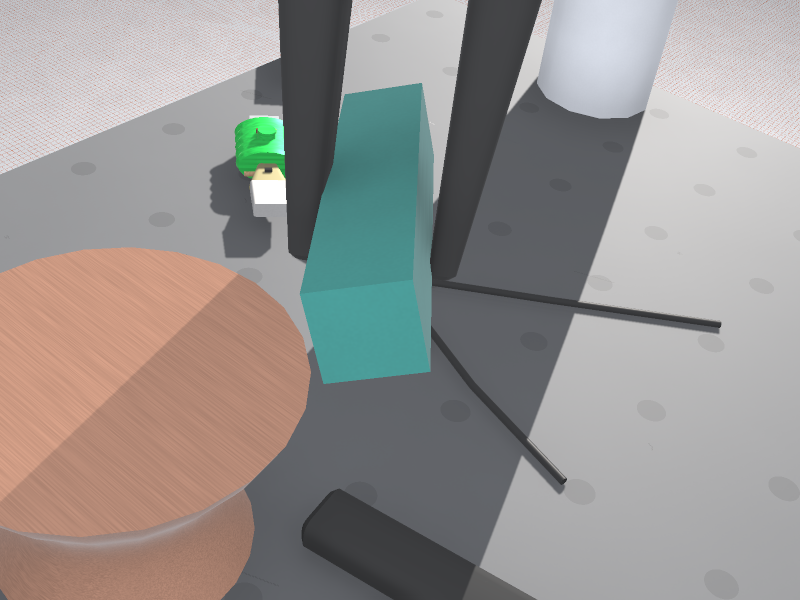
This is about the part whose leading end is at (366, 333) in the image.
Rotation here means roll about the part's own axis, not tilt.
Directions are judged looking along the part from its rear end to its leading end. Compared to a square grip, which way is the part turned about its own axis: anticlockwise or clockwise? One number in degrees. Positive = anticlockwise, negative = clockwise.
-16.3
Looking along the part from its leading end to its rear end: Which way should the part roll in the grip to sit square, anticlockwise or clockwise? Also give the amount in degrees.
Clockwise, 16.3°
